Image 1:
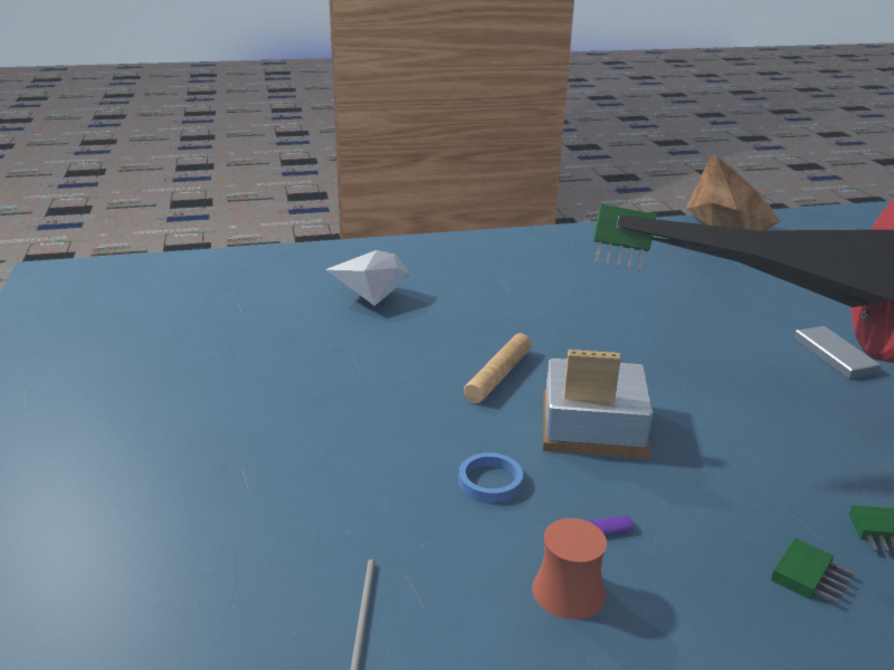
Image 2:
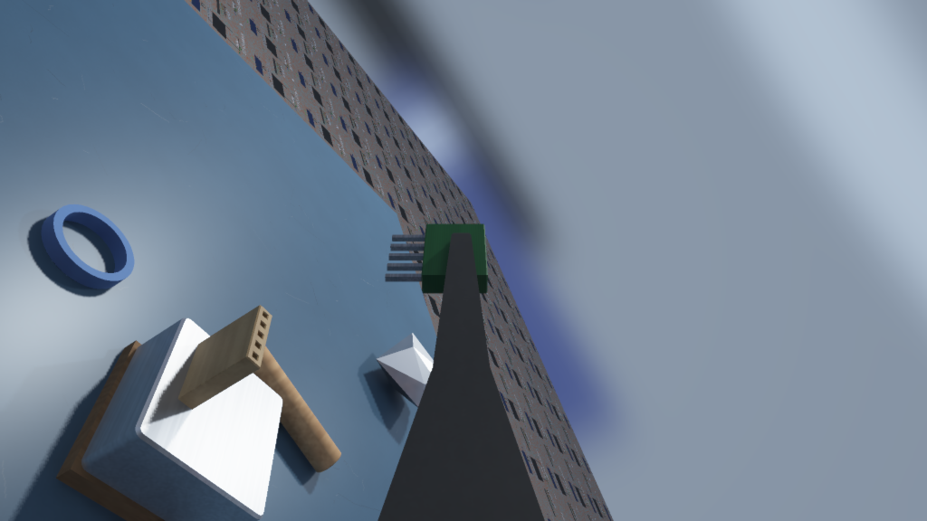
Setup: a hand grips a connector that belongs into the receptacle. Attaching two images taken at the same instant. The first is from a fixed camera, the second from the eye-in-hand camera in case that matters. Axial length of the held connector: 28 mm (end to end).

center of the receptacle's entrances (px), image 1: (594, 353)
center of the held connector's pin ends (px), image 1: (617, 266)
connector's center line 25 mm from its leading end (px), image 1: (627, 215)
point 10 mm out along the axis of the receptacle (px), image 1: (596, 336)
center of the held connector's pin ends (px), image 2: (389, 256)
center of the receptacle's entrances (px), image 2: (260, 334)
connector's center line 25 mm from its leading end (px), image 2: (477, 256)
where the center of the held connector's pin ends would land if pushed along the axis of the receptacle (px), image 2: (252, 341)
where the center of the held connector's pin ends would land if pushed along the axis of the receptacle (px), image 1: (605, 356)
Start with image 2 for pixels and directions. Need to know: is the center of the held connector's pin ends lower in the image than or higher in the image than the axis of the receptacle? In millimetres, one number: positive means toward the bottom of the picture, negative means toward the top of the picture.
+0.4
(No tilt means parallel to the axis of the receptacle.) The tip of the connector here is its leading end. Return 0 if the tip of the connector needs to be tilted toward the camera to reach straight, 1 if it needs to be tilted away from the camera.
1
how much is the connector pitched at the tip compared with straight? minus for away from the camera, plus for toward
+9°
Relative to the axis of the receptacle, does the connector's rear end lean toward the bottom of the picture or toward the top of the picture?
down
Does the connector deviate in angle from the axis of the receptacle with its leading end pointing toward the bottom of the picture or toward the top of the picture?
up
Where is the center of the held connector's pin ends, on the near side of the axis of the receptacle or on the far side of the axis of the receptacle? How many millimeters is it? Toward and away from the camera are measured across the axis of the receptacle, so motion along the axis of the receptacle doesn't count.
near side, 6.1 mm
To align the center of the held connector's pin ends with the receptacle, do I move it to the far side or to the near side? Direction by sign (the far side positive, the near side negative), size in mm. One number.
+6.1
